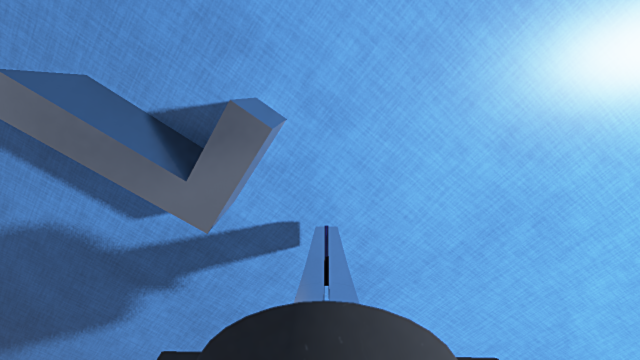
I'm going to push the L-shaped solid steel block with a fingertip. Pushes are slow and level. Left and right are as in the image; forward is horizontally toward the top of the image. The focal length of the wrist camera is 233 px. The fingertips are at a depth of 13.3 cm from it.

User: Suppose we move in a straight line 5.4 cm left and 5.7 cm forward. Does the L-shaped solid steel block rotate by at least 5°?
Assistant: Yes.
